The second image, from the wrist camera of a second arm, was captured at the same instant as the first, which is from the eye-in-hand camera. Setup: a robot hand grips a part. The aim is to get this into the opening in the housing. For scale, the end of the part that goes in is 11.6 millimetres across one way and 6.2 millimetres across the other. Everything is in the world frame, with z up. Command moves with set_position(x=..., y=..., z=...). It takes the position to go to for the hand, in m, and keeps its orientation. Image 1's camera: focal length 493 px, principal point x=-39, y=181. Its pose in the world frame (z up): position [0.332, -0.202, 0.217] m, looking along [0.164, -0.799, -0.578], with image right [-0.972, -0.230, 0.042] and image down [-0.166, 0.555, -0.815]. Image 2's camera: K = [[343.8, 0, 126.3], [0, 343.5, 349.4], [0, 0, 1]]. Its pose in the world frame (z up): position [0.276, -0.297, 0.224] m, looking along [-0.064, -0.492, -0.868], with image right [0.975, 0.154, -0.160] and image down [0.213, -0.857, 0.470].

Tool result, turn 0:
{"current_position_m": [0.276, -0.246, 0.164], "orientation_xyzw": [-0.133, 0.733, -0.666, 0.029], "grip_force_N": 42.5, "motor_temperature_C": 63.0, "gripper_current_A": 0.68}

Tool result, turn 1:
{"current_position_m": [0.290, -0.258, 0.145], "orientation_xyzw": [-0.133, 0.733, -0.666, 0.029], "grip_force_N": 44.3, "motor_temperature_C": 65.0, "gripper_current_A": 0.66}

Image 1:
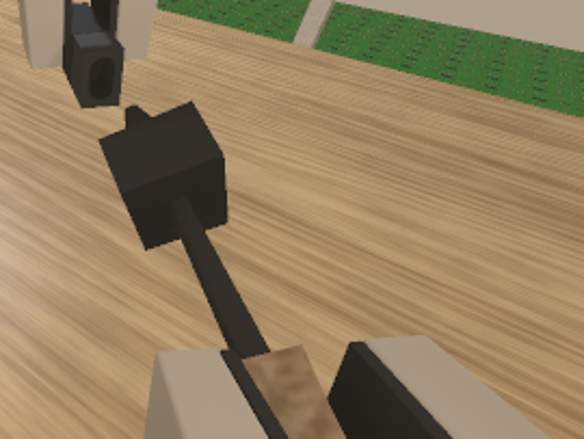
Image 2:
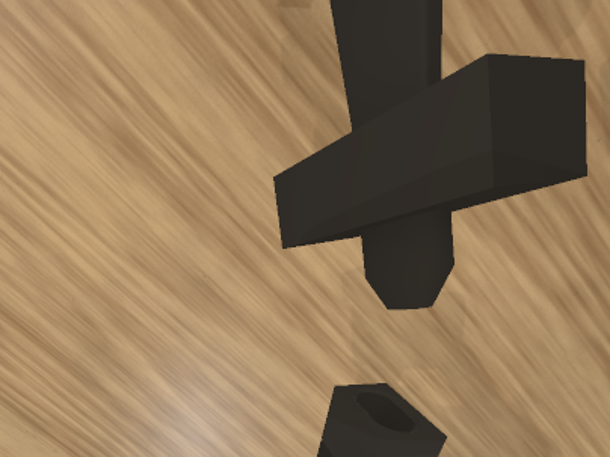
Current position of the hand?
[0.290, -0.258, 0.145]

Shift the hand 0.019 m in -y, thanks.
set_position(x=0.290, y=-0.277, z=0.145)
